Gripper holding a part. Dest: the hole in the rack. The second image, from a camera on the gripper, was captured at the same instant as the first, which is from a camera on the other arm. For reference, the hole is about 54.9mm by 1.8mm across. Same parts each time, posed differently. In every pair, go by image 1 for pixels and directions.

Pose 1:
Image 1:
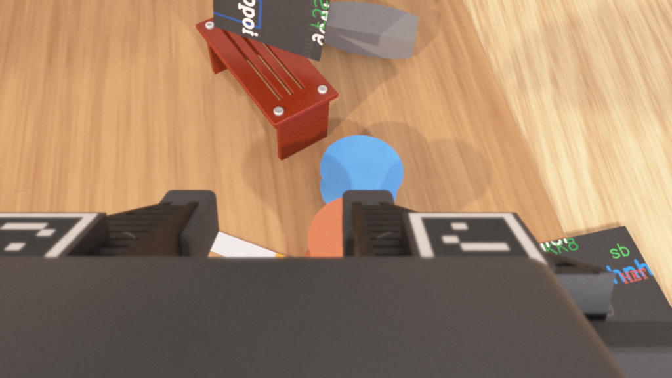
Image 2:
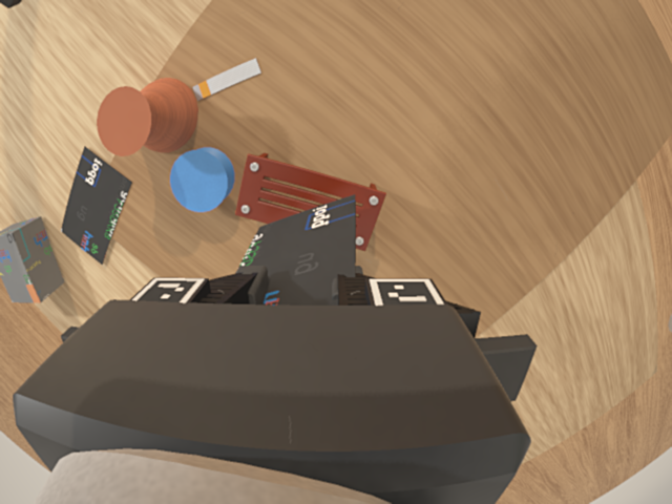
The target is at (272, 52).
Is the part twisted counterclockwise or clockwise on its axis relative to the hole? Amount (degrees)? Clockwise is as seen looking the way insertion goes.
37° counterclockwise

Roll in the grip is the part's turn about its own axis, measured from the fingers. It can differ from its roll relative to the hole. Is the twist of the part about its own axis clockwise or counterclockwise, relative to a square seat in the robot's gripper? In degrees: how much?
21° counterclockwise

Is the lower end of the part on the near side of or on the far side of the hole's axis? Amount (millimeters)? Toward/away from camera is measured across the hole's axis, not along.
2.5 mm to the near side

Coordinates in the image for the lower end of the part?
(266, 43)

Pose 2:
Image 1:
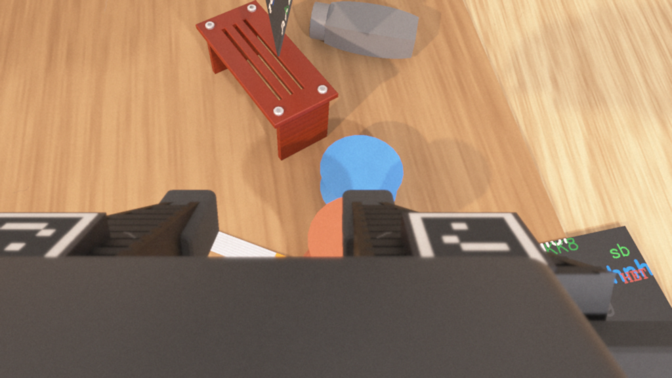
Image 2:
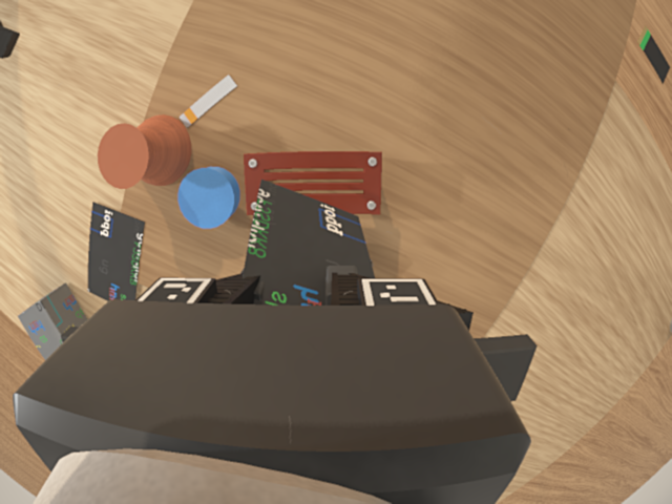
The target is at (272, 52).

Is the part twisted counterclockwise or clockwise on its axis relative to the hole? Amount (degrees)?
26° clockwise

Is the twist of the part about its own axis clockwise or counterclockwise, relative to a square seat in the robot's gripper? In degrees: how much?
27° clockwise

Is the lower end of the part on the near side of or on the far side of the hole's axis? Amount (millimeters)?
0.0 mm

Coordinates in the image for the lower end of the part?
(271, 25)

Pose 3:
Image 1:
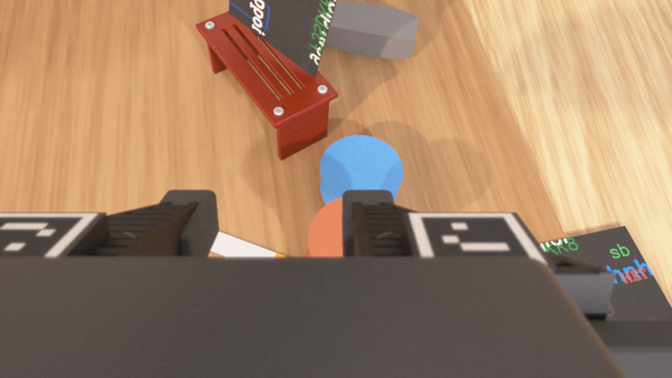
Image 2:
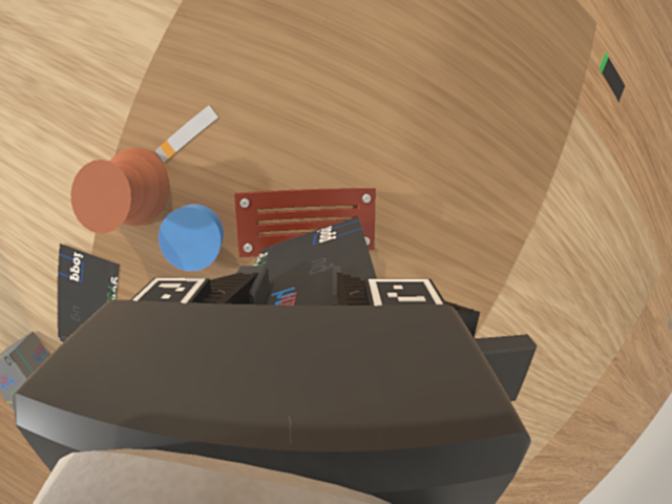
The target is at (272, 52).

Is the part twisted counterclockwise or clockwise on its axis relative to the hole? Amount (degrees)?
19° counterclockwise

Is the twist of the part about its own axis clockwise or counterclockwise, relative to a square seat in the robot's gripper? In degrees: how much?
19° counterclockwise

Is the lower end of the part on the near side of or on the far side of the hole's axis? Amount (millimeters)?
0.1 mm to the near side

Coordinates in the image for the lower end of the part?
(271, 44)
